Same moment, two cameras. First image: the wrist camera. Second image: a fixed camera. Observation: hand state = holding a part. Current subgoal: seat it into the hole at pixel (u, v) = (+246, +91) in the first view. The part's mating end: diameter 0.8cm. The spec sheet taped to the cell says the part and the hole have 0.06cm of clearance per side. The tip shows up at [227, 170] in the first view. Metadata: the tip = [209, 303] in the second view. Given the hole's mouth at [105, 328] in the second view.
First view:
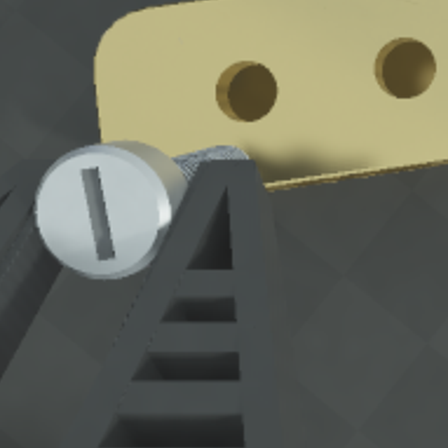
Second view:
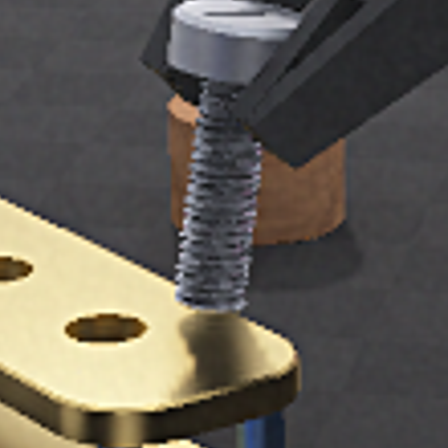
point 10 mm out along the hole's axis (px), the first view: [216, 85]
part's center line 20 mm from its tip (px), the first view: [156, 194]
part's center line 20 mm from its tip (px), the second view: [230, 127]
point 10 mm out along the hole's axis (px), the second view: [103, 242]
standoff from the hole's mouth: 1.5 mm
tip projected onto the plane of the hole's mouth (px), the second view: [209, 316]
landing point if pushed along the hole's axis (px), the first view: [231, 170]
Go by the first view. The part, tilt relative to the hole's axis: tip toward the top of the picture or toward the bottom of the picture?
up
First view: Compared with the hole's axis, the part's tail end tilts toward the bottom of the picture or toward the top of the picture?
down
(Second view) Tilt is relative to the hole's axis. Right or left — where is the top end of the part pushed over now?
It is pushed over to the right.
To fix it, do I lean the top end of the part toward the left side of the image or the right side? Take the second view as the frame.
Left side
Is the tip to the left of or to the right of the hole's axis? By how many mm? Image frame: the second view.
11.4 mm right
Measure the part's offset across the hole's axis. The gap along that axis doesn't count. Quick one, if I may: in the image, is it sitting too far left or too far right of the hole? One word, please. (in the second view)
right
